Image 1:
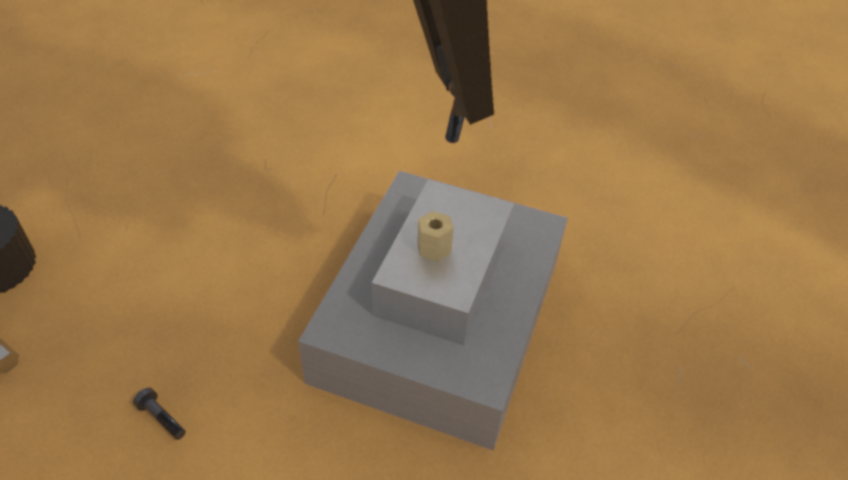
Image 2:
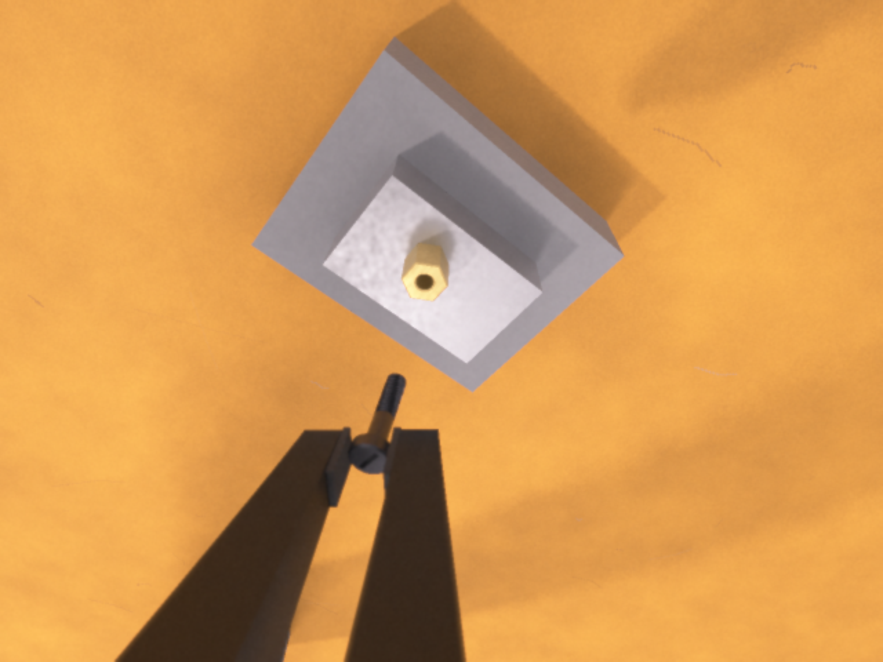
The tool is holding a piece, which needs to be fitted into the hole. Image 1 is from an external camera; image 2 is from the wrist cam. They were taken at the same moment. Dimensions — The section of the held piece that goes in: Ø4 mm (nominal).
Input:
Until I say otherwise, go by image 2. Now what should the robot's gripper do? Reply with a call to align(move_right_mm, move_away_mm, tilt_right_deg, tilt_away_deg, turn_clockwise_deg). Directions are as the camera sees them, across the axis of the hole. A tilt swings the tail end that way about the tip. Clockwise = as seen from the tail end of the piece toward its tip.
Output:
align(3.0, -2.1, 7, -5, 0)
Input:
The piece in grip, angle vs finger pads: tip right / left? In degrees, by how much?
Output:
right, 8 degrees
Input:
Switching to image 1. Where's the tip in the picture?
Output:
[451, 138]
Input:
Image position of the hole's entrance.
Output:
[435, 223]
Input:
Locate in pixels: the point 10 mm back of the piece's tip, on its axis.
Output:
[458, 112]
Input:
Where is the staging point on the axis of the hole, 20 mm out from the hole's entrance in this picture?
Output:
[438, 175]
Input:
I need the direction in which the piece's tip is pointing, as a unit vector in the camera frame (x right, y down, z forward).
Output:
[-0.14, 0.58, 0.80]
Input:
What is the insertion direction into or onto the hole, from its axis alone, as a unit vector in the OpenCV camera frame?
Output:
[-0.03, 0.67, 0.74]
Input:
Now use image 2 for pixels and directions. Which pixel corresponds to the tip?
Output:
[397, 380]
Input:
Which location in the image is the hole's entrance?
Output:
[424, 282]
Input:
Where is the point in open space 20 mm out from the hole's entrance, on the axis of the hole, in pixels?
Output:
[419, 327]
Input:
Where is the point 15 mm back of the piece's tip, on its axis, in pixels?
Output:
[377, 437]
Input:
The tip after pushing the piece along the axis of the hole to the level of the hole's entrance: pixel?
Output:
[411, 288]
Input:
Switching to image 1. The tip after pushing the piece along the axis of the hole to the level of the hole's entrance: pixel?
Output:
[444, 229]
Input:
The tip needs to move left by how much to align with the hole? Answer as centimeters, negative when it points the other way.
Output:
0.3
